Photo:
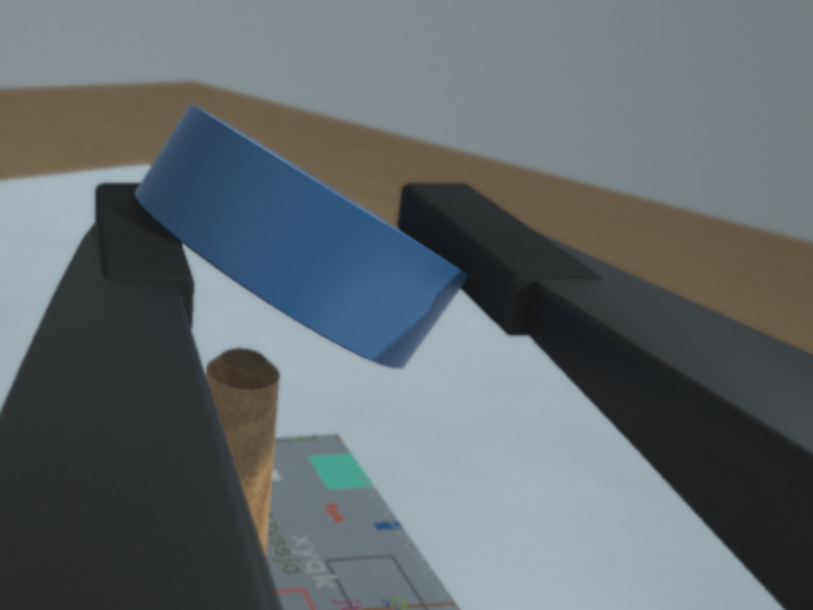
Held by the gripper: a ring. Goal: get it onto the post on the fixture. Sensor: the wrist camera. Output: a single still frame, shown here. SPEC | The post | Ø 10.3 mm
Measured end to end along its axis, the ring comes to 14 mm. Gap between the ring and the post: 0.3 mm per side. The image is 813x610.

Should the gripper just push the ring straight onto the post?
Not yet. Tilt the ring's back end 28.9 degrees left and 13.3 degrees toward the camera, pivoting on its leading end. Shift the ring 2.2 mm left and 2.4 mm away from the camera. Then guide it straight on.
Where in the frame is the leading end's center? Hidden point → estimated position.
(265, 274)
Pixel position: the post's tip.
(243, 358)
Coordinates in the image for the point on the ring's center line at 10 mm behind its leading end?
(307, 211)
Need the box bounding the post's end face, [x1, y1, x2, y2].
[221, 348, 266, 369]
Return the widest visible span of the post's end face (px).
45 px
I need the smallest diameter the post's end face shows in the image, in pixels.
21 px
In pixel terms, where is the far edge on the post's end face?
(244, 348)
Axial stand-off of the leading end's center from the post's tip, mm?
13.9 mm
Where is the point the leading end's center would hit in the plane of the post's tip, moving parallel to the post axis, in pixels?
(258, 368)
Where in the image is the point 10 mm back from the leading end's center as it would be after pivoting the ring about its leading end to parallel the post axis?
(270, 203)
